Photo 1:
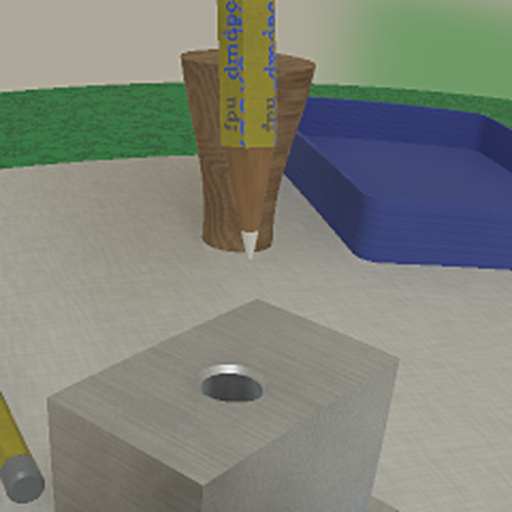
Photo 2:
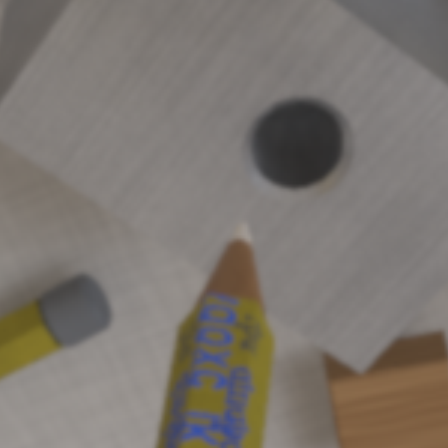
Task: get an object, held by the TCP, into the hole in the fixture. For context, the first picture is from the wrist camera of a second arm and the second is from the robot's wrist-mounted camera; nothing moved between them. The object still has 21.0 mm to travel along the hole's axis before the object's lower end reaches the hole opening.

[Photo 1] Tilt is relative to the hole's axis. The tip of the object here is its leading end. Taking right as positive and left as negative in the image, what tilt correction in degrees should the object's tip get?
-4°
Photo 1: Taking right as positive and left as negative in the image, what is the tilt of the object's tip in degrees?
4°
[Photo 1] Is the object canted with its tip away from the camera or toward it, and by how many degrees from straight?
Tip toward the camera, 7°
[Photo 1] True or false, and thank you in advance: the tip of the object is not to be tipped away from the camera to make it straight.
False
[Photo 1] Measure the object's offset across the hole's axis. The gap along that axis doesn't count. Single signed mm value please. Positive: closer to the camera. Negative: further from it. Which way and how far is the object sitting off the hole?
-7.4
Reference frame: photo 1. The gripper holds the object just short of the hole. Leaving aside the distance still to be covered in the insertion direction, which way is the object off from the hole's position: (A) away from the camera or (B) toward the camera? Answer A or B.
A
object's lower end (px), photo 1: (249, 258)
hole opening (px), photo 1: (232, 382)
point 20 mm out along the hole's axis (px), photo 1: (240, 279)
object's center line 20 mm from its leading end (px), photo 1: (249, 144)
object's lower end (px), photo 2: (242, 225)
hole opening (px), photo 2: (298, 150)
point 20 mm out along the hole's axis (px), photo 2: (310, 230)
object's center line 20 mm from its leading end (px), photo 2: (226, 332)
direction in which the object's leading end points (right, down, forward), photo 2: [0.16, -0.70, 0.69]
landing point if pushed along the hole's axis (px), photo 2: (235, 141)
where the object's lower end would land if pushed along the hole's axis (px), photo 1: (241, 363)
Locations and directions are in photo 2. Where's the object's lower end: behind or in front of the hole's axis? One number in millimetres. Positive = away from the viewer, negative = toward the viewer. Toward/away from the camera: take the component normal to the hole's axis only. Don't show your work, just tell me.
-2.3
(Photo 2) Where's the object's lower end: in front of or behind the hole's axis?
in front
